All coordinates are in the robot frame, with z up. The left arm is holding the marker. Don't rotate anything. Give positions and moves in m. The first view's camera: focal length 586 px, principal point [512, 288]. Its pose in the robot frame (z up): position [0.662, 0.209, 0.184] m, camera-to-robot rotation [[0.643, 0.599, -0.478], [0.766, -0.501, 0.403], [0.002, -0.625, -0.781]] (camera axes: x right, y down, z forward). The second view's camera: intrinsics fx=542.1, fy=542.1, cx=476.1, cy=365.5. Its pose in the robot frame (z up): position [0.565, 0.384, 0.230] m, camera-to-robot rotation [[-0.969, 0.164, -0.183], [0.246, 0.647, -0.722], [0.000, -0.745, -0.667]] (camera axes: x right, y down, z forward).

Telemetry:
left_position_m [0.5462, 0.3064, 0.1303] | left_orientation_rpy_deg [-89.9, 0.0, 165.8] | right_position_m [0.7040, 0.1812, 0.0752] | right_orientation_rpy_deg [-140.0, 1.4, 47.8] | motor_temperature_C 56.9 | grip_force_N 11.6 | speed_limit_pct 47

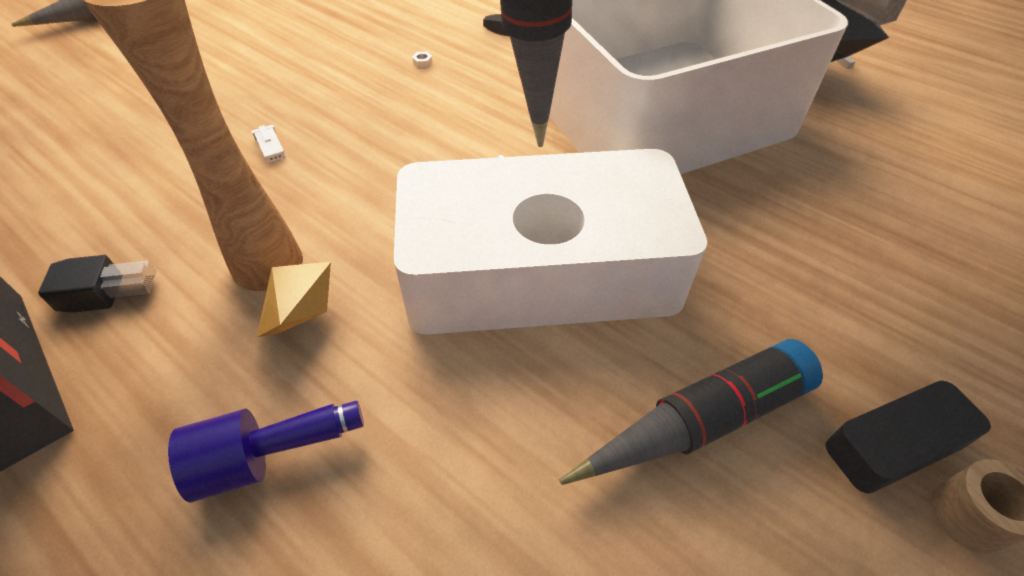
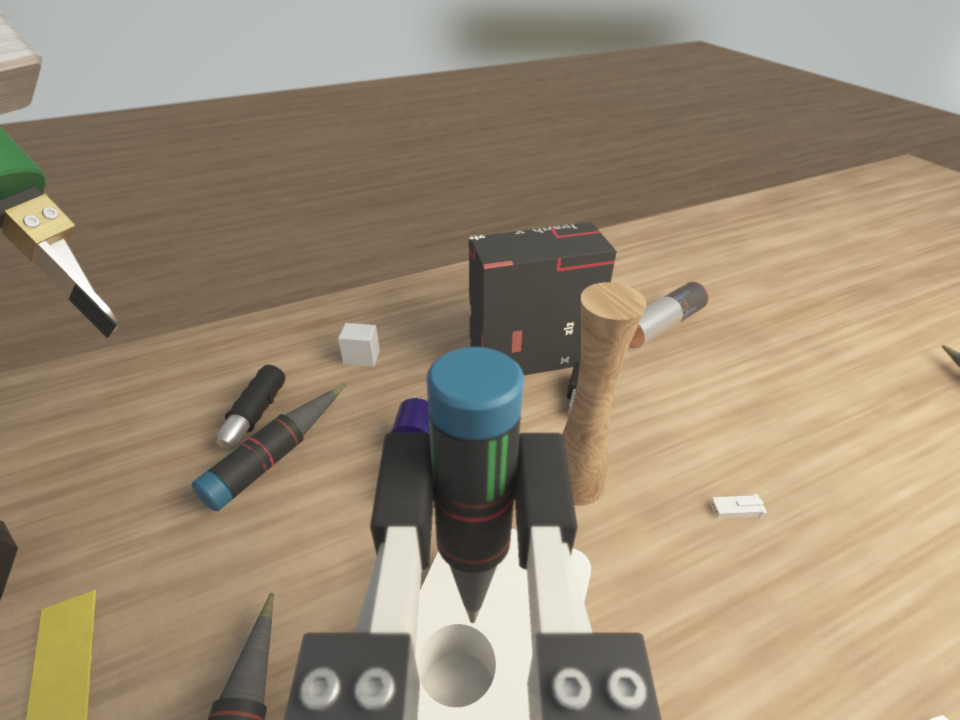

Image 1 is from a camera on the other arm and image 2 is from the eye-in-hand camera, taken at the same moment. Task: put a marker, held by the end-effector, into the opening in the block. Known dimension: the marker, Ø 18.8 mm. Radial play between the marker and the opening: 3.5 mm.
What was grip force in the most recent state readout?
11.6 N

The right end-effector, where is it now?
[0.7040, 0.1812, 0.0752]

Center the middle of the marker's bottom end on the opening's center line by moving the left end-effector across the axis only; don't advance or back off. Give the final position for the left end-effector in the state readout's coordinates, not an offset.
[0.5518, 0.3069, 0.1303]

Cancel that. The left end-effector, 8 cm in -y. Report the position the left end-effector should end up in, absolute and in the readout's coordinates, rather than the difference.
[0.5462, 0.2264, 0.1303]
